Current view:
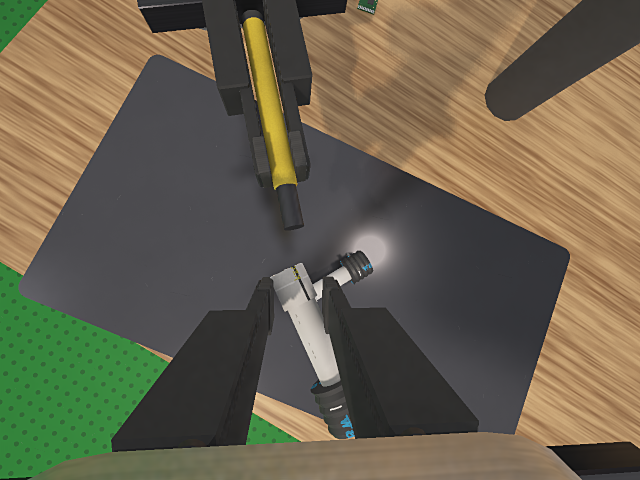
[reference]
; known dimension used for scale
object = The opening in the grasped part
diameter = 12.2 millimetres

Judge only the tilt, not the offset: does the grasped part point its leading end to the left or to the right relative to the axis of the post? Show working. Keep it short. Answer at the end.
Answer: Leading end at x=286, y=270
50 mm back along its center line: x=326, y=358
If it were straight, that would be at x=304, y=366
The difference has a component of 23.1 px to the right
At about 1.96 px/mm, that's 23.1 / 1.96 = 11.8 mm
Its rear end leans asin(11.8 / 50) = 14° that way, so its leading end points to the left
So: left

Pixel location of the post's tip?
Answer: x=294, y=227

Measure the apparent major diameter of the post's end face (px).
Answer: 21 px

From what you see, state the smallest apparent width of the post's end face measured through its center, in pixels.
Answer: 4 px

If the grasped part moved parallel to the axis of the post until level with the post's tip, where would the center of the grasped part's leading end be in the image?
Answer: x=278, y=231

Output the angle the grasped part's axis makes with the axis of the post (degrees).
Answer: 14°
